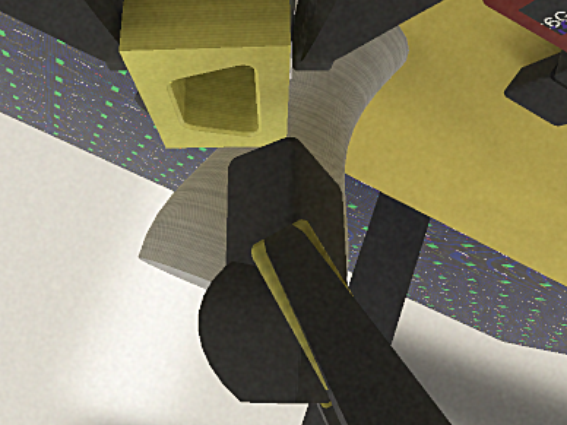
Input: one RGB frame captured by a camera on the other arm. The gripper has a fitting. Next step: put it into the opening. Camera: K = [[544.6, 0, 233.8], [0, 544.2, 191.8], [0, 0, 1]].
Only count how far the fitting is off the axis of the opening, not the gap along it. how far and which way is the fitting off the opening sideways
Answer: 11.7 mm right

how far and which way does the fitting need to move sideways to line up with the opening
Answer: 11.7 mm left

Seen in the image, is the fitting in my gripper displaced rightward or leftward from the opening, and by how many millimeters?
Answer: Rightward, 11.7 mm

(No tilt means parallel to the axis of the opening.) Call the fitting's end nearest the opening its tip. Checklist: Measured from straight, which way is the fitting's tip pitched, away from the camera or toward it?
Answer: The tip is pitched 2° away from the camera.

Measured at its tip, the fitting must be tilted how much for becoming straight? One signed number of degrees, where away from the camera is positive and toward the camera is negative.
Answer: -2°

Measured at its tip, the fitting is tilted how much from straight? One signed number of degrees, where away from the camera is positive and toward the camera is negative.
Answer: +2°

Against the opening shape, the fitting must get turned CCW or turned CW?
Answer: CW

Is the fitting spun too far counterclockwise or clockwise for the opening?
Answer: Counterclockwise

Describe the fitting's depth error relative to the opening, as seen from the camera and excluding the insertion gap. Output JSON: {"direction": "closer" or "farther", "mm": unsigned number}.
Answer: {"direction": "closer", "mm": 3.1}

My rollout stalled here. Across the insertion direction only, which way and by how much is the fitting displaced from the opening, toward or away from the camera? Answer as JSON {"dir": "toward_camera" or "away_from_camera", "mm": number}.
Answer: {"dir": "toward_camera", "mm": 3.1}

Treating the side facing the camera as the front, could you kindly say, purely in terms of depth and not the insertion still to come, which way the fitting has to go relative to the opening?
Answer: Toward the back
